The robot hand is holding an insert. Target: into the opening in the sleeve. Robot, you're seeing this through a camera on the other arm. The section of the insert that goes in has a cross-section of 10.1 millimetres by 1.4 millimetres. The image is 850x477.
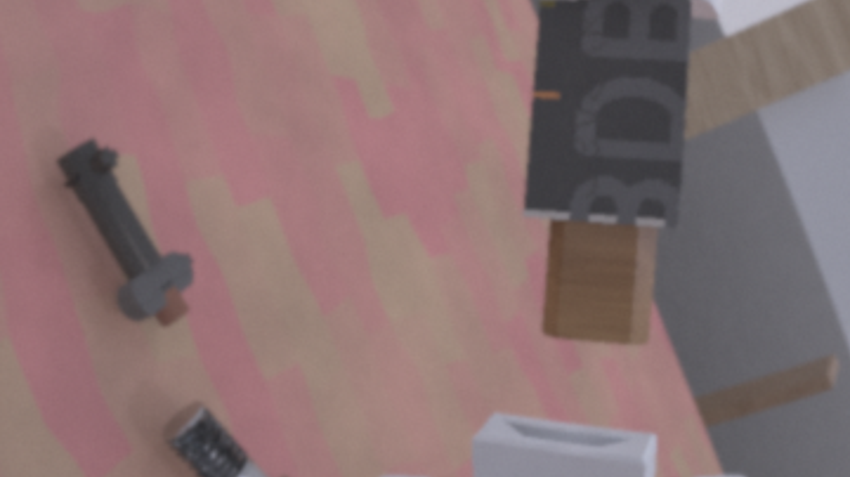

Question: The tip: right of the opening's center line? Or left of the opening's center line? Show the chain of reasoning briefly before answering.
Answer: Tip at (593, 340), opening at (565, 435)
Gap along the axis ≈ 9.8 mm
Pushed straight in, it lands at (591, 434)
Its miss has a component of 26.5 px right
Scale that way ≈ 10.46 px/mm
Offset = 26.5 / 10.46 = 2.5 mm
=> right
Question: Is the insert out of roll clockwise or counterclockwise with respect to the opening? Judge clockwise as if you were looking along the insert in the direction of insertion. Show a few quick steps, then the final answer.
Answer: Across its tip, its midline runs from (544, 336) to (643, 345)
Matched to the opening, that would run from (546, 335) to (642, 345)
So it's rolled about 7° counterclockwise
=> counterclockwise
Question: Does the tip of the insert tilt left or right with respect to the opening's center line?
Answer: left
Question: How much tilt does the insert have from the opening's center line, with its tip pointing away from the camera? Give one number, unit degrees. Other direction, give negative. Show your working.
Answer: If it were straight, the insert would be seen about 68° from end-on
It's seen about 82° from end-on
Its rear end leans 82 - 68 = 14° away from the camera, so its tip points toward the camera
=> -14
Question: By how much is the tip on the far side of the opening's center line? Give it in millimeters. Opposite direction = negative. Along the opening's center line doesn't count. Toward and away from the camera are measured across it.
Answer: 0.2
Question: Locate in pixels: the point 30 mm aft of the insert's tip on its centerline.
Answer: (616, 19)
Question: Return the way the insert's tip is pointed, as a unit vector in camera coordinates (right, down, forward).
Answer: [-0.07, 0.99, -0.07]
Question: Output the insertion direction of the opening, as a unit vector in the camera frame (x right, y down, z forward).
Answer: [-0.01, 0.99, 0.17]
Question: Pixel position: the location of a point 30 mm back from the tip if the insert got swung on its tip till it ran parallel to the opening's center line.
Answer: (600, 9)
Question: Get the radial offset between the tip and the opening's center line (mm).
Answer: 2.5 mm
